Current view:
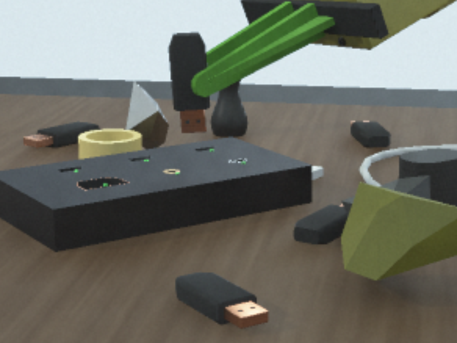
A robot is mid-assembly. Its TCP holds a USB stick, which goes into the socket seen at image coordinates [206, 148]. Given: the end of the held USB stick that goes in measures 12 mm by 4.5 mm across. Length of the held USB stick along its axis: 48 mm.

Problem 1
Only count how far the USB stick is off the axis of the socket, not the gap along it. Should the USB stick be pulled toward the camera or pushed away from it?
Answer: pushed
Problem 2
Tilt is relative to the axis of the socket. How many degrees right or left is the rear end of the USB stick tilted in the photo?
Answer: 3.5° left.
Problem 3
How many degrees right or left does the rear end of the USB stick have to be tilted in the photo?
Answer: 3.5° right.
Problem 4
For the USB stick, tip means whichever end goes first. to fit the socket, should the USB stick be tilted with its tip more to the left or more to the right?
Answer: left
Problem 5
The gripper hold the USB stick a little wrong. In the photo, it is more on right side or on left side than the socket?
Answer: Left side
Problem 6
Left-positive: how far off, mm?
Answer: 5.9 mm
